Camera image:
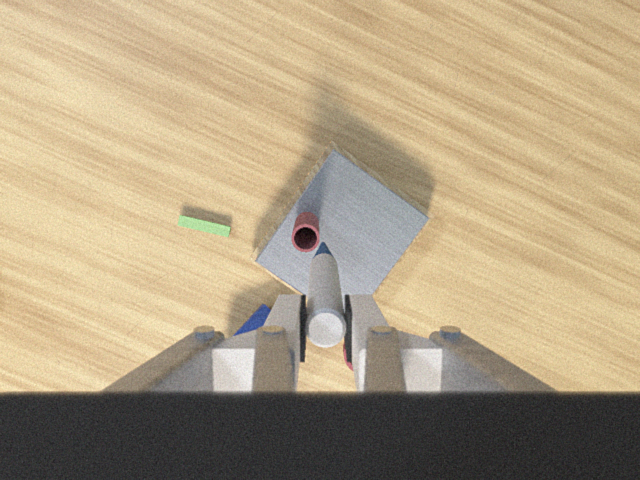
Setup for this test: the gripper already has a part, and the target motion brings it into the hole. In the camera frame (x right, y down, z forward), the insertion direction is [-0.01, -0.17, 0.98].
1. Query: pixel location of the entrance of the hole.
(305, 238)
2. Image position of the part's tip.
(323, 243)
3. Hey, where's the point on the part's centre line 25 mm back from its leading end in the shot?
(323, 253)
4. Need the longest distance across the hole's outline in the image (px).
23
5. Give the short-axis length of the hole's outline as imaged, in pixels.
22
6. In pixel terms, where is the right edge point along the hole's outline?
(316, 238)
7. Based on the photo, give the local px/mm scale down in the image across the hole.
1.8
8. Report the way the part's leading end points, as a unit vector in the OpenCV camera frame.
[0.00, -0.17, 0.98]
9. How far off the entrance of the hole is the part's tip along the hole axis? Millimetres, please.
Hard to tell from nearly end-on: probably 15 to 47 mm. A look from the side would help.
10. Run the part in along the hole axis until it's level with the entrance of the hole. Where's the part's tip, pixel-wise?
(322, 234)
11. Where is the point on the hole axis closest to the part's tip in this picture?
(304, 248)
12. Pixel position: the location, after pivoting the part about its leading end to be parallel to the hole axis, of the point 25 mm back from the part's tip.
(323, 253)
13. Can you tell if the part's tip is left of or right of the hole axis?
right
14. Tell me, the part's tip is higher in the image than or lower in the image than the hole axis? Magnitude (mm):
2.1 mm higher
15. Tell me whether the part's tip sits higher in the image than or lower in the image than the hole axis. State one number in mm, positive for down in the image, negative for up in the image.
-2.1
